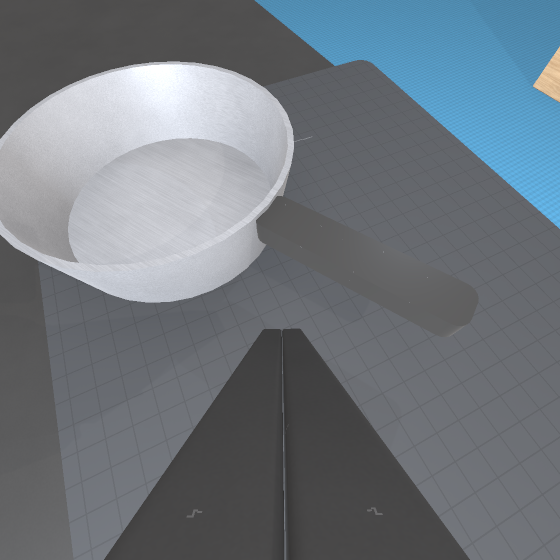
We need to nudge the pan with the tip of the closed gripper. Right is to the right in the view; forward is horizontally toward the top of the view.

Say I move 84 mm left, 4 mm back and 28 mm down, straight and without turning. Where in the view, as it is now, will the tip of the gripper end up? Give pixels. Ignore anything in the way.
(110, 366)

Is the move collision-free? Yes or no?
Yes
